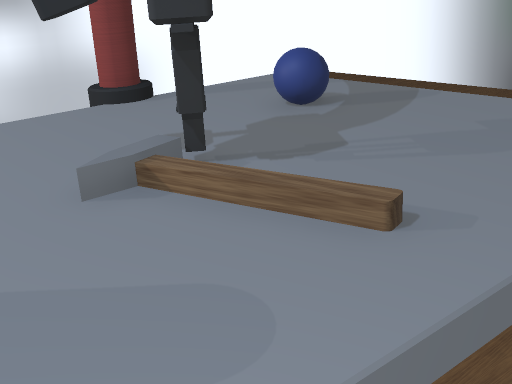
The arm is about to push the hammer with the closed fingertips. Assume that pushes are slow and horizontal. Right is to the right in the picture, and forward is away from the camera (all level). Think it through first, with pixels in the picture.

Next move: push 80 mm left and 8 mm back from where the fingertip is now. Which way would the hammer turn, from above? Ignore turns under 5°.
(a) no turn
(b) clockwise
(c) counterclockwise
Center of mass: (150, 165)
Path: (195, 148) to (102, 155)
Looking along the push, its line passes 48 mm right of the center of mass.
Pushing on the right turns it counterclockwise.
Answer: c
